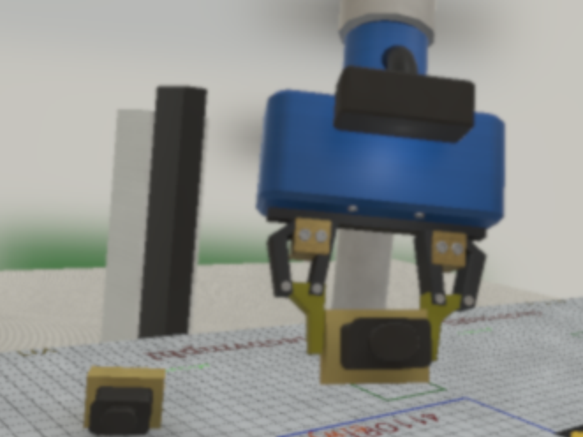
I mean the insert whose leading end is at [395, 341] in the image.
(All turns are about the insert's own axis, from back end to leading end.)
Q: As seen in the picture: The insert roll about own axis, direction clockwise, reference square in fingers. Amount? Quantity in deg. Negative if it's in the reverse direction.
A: -4
